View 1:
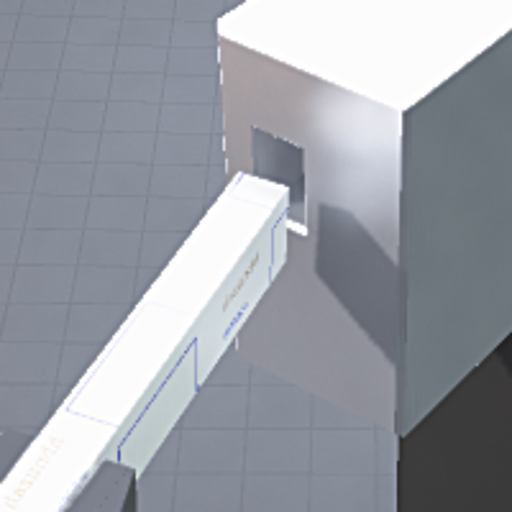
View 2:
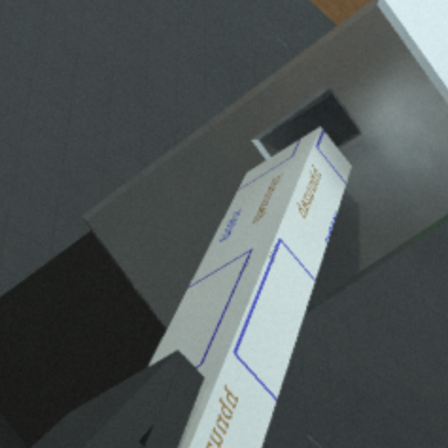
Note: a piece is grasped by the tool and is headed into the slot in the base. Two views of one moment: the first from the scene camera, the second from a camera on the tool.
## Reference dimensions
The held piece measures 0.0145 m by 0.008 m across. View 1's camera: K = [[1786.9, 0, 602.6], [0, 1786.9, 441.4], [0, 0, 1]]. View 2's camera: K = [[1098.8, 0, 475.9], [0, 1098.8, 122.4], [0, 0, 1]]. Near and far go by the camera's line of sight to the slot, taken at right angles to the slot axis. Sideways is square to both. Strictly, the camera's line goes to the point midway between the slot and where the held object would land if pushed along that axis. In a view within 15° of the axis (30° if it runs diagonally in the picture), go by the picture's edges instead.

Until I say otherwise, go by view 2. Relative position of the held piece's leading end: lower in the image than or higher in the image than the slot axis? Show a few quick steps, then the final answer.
Tip at (299, 169), slot at (308, 137)
Gap along the axis ≈ 8.3 mm
Pushed straight in, it lands at (316, 156)
Its miss has a component of 17.9 px down in the image
Scale that way ≈ 5.96 px/mm
Offset = 17.9 / 5.96 = 3.0 mm
=> lower
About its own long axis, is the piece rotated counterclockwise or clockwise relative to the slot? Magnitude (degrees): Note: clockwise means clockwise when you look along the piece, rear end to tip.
3° clockwise
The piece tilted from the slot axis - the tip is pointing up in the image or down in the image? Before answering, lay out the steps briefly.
Tip at (299, 169)
50 mm back along its center line: (217, 366)
If it were straight, that would be at (149, 282)
The difference has a component of 84.9 px down in the image
At about 8.26 px/mm, that's 84.9 / 8.26 = 10.3 mm
Its rear end leans asin(10.3 / 50) = 12° that way, so its tip points up in the image
=> up
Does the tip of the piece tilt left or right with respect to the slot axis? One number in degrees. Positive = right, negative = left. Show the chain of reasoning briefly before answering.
Tip at (299, 169)
50 mm back along its center line: (217, 366)
If it were straight, that would be at (149, 282)
The difference has a component of 56.8 px right
At about 8.27 px/mm, that's 56.8 / 8.27 = 6.9 mm
Its rear end leans asin(6.9 / 50) = 8° that way, so its tip points left
=> -8
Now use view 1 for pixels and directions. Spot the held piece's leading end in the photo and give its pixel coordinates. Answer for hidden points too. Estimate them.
(263, 216)
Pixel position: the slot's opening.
(279, 181)
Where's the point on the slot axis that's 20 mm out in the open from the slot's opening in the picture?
(197, 242)
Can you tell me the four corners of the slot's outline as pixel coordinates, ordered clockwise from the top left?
(254, 130), (300, 150), (302, 230), (258, 209)
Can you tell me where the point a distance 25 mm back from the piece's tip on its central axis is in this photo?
(193, 313)
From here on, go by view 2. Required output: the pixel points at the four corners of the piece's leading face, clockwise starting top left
(247, 172), (320, 126), (351, 165), (278, 210)
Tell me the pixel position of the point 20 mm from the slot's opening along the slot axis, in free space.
(262, 169)
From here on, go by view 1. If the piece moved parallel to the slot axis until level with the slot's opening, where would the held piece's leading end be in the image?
(295, 191)
